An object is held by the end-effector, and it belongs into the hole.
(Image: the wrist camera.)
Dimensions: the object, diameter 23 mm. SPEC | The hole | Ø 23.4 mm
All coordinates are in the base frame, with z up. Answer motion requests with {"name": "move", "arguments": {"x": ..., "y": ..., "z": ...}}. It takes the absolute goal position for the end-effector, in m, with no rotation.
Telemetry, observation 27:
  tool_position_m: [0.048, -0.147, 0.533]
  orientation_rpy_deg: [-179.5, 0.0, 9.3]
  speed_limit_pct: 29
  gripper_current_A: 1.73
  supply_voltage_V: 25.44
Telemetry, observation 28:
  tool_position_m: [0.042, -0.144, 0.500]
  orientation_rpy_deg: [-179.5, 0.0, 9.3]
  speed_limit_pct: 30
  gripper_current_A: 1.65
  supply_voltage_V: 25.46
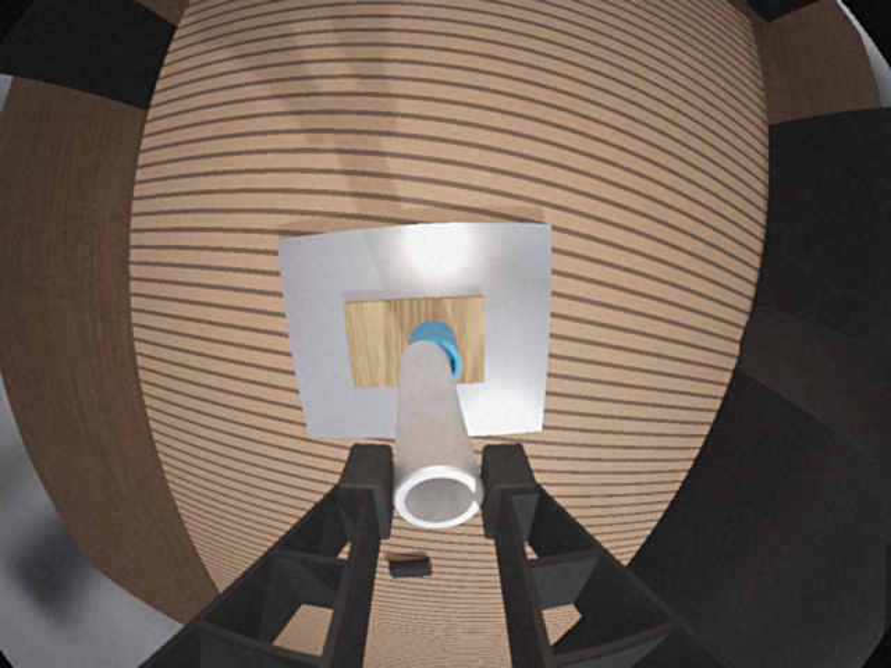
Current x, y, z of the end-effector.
[0.042, -0.144, 0.500]

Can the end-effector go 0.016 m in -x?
{"name": "move", "arguments": {"x": 0.026, "y": -0.144, "z": 0.500}}
